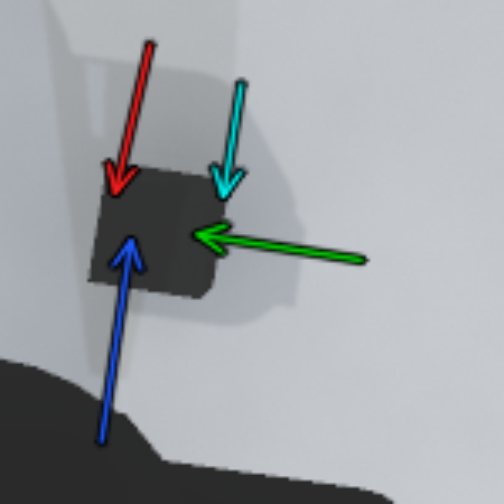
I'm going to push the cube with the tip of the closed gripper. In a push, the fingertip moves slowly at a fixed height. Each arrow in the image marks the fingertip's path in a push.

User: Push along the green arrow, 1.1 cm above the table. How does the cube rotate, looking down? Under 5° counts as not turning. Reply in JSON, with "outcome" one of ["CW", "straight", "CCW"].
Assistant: {"outcome": "straight"}
